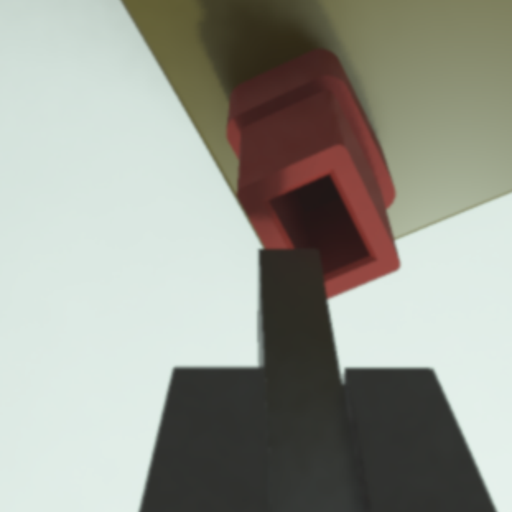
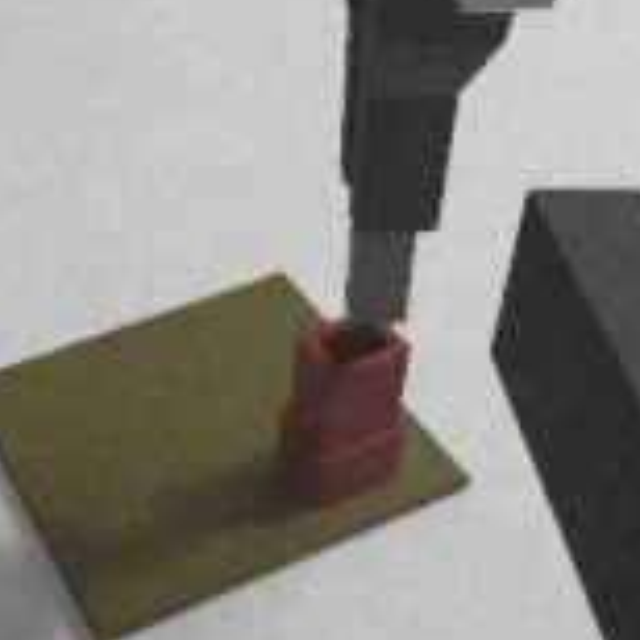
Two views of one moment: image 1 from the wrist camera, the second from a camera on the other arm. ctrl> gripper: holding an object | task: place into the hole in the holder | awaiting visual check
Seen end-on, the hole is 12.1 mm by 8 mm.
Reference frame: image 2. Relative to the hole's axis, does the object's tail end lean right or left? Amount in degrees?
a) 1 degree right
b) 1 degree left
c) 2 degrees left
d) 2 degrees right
c
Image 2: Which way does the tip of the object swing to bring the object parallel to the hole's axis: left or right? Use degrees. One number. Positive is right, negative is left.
-2
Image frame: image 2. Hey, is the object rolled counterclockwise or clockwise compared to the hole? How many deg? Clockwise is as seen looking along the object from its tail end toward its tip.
Clockwise, 27 degrees
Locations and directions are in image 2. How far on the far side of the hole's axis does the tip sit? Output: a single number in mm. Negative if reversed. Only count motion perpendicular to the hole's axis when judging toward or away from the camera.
-4
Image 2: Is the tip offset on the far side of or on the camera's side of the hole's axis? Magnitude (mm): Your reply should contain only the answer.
Camera's side, 4 mm
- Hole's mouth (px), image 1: (320, 230)
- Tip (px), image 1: (286, 291)
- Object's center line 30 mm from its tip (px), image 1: (303, 452)
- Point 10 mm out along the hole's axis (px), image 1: (325, 268)
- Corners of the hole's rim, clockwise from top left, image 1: (268, 202), (330, 174), (371, 257), (311, 282)
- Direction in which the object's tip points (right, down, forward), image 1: [0.00, -0.58, 0.81]
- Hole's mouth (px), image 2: (353, 341)
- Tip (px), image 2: (374, 313)
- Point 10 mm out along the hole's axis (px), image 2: (359, 303)
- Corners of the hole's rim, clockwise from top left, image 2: (316, 338), (368, 319), (391, 344), (339, 363)
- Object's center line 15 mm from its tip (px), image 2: (380, 251)
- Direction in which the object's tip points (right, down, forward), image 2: [0.06, 0.77, 0.64]
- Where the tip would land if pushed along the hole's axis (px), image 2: (368, 356)
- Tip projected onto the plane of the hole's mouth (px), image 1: (285, 246)
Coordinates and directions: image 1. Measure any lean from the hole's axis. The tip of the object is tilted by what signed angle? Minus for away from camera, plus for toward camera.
-2°
